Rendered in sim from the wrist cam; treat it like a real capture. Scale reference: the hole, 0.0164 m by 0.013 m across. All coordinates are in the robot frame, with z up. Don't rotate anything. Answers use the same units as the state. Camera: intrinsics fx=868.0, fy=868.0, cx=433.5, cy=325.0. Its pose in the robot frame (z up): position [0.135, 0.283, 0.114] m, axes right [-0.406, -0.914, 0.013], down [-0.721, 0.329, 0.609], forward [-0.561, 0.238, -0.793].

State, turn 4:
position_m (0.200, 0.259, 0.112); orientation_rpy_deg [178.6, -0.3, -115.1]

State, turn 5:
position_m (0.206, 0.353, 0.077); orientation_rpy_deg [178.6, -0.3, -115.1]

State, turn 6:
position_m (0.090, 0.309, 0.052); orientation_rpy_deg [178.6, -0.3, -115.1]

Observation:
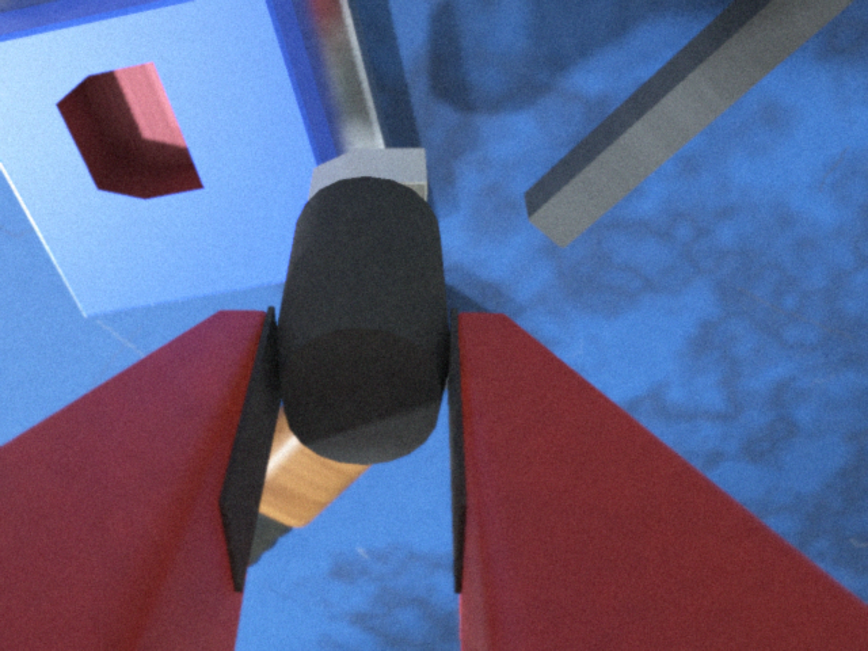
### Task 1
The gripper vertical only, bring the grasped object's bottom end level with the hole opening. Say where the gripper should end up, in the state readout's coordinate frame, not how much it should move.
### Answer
(0.090, 0.309, 0.045)

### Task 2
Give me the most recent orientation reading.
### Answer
[178.6, -0.3, -115.1]

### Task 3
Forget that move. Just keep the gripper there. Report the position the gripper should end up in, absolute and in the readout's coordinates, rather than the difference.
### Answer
(0.090, 0.309, 0.052)

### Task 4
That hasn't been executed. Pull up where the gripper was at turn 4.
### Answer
(0.200, 0.259, 0.112)

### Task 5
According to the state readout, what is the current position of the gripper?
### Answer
(0.090, 0.309, 0.052)
